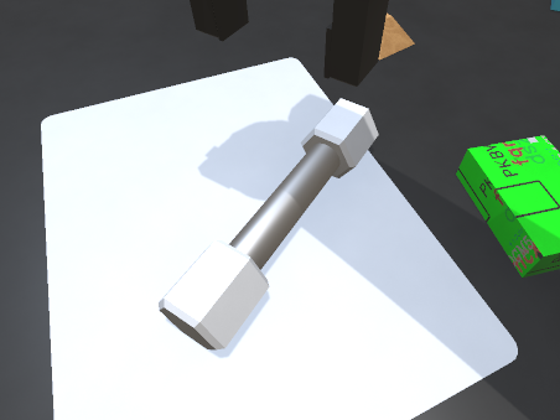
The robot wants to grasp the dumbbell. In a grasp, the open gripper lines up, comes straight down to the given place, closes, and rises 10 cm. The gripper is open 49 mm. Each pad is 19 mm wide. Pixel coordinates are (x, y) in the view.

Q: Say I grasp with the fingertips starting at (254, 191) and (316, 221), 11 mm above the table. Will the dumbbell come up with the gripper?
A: Yes.
